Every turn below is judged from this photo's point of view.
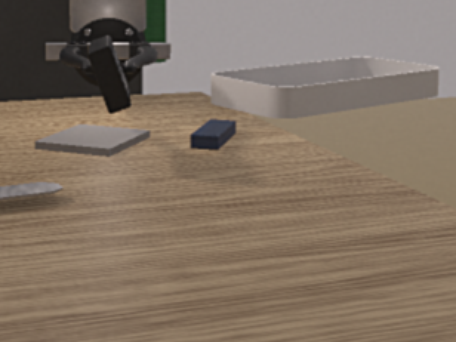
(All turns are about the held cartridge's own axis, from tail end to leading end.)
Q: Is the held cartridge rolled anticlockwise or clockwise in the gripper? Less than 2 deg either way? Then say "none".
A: anticlockwise
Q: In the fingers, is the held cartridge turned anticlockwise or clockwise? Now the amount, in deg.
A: 19 deg anticlockwise
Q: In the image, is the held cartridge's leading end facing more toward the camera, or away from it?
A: toward
